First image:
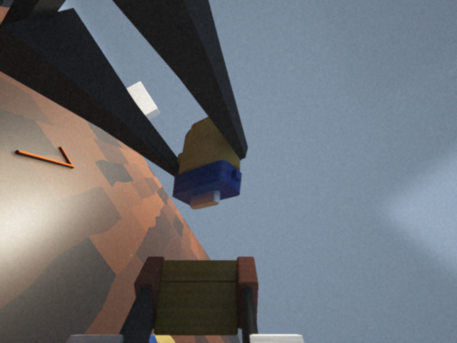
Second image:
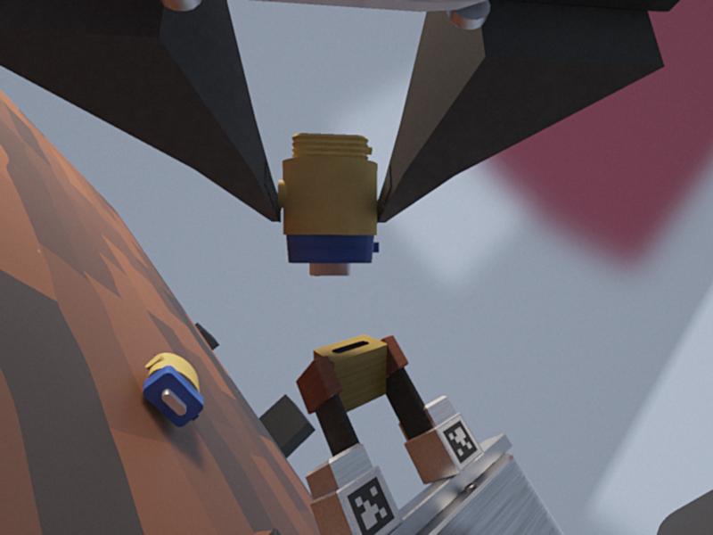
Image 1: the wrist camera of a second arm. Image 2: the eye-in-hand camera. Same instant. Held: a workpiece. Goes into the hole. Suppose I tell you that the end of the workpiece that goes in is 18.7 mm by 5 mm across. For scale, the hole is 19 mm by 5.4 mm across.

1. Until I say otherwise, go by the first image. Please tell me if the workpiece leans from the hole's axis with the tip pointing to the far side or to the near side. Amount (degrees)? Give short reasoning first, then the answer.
Tip at (204, 205)
50 mm back along its center line: (211, 132)
If it were straight, that would be at (208, 129)
The difference has a component of 2.5 px to the far side
At about 0.98 px/mm, that's 2.5 / 0.98 = 2.6 mm
Its tail end leans asin(2.6 / 50) = 3° that way, so its tip points to the near side
Answer: near side, 3°
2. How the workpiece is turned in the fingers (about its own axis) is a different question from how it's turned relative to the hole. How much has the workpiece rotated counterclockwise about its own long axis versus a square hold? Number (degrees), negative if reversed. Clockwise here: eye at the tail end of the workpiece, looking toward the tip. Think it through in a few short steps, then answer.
Across its tip, its midline runs from (191, 208) to (217, 202)
Square in the fingers, that would run from (191, 208) to (217, 202)
So it's rolled about 0°
Answer: 0
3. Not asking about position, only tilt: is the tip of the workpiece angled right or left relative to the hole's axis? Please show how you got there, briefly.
Tip at (204, 205)
50 mm back along its center line: (211, 132)
If it were straight, that would be at (208, 129)
The difference has a component of 3.9 px right
At about 1.59 px/mm, that's 3.9 / 1.59 = 2.5 mm
Its tail end leans asin(2.5 / 50) = 3° that way, so its tip points left
Answer: left
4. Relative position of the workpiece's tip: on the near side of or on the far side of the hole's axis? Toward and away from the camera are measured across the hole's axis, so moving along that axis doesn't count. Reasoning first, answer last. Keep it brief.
The first image: tip at (204, 205), hole at (201, 262)
The second image: tip at (330, 275), hole at (351, 346)
Let g be the gap along the axis, d the offset away from the first image's camera, and s the offset to the right in the first image
s ≈ -0.1 mm
In the first image it looks 27.7 mm out along the axis: 0.99 g - 0.11 d = 27.7
In the second image it looks -9.3 mm across the axis (right is positive): -0.7 d + 0.71 s = -9.3
Solving: g = 29.4 mm, d = 13.2 mm
Answer: far side
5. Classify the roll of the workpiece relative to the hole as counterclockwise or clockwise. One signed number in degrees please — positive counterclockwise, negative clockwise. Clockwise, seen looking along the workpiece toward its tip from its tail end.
-34
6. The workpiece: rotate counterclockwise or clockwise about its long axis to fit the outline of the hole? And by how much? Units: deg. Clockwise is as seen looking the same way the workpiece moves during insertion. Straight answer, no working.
counterclockwise, 34°
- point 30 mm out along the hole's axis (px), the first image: (204, 195)
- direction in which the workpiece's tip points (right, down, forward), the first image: [-0.04, 0.86, -0.51]
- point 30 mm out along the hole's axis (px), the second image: (351, 278)
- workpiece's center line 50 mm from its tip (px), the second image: (330, 159)
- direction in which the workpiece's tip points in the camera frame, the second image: [-0.01, 1.00, 0.08]
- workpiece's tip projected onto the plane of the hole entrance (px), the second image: (330, 338)
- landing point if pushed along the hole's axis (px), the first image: (201, 265)
